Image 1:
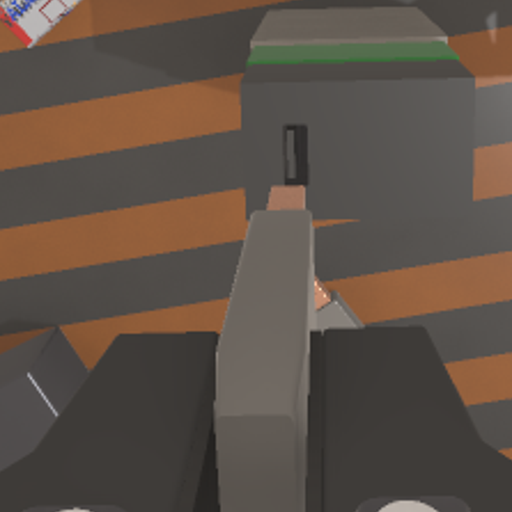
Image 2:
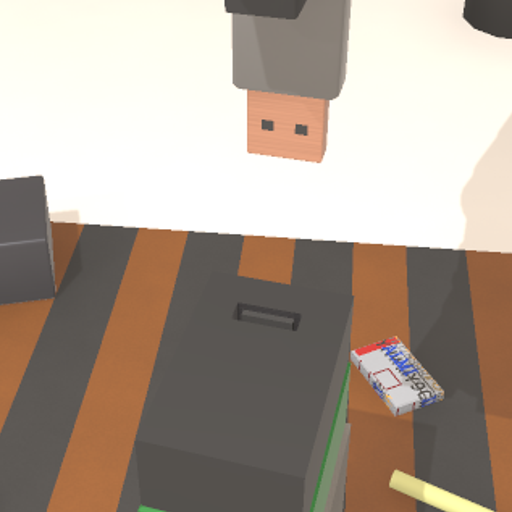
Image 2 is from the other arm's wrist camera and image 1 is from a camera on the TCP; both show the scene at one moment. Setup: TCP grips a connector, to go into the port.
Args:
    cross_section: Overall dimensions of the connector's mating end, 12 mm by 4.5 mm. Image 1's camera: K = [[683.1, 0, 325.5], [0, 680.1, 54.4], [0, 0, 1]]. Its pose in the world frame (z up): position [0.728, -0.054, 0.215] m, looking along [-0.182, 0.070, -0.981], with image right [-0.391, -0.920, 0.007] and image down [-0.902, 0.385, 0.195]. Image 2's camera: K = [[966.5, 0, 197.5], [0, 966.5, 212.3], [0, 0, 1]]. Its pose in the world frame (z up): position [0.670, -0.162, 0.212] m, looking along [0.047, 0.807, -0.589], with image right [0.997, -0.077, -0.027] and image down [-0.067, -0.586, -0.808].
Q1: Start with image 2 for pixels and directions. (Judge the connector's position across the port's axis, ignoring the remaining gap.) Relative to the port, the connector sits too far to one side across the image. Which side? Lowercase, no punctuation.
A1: right

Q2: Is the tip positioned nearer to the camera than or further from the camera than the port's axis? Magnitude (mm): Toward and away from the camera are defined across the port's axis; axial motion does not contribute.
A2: 1 mm nearer
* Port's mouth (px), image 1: x=295, y=155
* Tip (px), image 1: x=289, y=226
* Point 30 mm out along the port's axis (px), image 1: x=287, y=225
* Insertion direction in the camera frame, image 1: [-0.01, -0.20, 0.98]
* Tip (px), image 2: x=286, y=151
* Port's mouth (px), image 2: x=266, y=316
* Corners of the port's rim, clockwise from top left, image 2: x=237, y=302, x=302, y=314, x=296, y=331, x=230, y=318
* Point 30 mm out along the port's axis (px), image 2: x=269, y=180
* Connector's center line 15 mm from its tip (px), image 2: x=289, y=66
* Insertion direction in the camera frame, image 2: [0.03, 0.81, 0.59]
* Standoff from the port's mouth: 36 mm
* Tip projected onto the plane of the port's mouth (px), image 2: x=281, y=321
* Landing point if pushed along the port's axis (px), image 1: x=298, y=141
